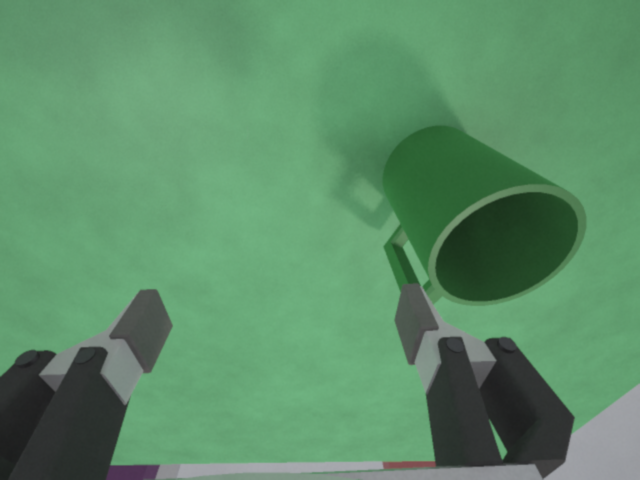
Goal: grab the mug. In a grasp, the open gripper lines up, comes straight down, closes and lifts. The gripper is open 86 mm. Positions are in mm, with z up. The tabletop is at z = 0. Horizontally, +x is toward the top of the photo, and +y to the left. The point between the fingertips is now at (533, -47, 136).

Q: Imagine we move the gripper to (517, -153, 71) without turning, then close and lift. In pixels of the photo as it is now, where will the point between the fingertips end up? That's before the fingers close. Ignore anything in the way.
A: (470, 236)

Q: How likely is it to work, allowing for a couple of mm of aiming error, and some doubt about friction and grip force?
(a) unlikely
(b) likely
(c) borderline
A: b
